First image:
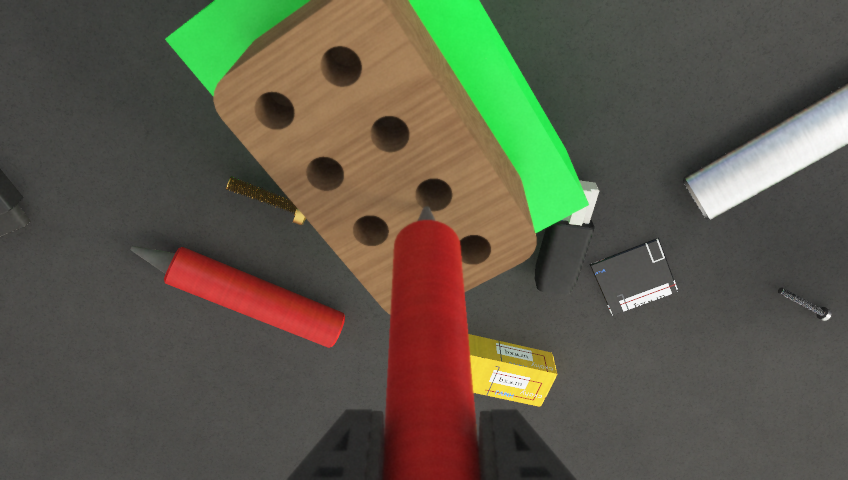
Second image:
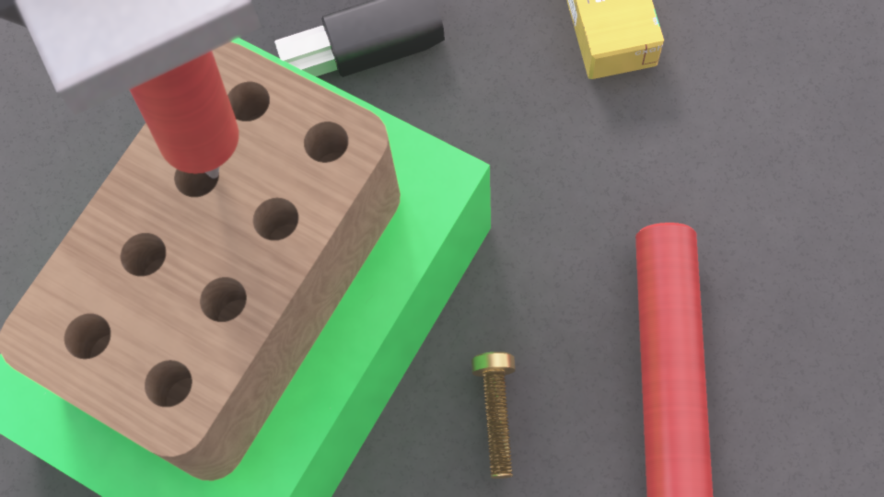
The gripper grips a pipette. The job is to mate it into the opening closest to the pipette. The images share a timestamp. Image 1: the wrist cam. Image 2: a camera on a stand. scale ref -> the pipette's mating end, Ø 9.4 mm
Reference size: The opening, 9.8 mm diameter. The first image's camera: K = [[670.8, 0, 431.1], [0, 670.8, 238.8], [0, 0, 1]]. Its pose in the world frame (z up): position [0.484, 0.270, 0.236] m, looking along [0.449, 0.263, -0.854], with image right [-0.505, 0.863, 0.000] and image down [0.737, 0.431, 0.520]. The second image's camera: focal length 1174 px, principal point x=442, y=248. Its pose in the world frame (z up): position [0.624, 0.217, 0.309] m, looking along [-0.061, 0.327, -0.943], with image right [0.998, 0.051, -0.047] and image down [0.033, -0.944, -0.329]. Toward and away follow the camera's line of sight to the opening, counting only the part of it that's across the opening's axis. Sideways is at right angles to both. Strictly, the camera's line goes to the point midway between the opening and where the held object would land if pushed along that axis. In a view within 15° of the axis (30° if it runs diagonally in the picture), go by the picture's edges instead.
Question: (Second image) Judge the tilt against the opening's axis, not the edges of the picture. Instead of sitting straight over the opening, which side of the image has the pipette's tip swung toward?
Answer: Left

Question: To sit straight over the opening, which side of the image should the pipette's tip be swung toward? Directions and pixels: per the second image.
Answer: Right
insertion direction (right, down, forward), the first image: [0.00, -0.52, 0.85]
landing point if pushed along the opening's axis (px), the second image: x=215, y=176

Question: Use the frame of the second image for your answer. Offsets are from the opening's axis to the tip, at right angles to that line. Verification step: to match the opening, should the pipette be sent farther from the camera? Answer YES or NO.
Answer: YES

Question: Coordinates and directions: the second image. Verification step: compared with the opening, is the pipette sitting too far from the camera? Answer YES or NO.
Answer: NO
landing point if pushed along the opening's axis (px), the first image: x=426, y=207
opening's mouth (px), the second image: x=196, y=176
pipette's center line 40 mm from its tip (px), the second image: x=174, y=80
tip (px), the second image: x=214, y=174
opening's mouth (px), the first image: x=433, y=195
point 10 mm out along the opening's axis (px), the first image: x=433, y=213

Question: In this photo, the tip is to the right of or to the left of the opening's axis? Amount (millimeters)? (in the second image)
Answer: right, 3.4 mm

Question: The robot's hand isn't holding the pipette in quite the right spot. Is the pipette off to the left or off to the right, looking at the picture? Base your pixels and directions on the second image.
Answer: It's off to the right.
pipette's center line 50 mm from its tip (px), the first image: x=428, y=340
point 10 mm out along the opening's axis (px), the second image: x=184, y=157

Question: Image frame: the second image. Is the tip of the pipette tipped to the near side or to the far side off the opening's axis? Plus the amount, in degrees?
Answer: near side, 1°
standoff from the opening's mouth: 1.2 mm
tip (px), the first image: x=426, y=209

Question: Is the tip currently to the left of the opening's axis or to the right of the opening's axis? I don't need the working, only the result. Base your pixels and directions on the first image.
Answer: left

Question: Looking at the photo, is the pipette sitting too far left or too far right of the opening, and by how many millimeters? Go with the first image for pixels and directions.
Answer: Too far left, 2.0 mm

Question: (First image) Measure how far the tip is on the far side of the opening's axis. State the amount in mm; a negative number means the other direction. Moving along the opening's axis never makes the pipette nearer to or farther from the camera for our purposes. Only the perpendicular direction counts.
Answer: 3.6

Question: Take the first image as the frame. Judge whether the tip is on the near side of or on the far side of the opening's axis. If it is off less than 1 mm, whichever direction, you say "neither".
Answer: far side
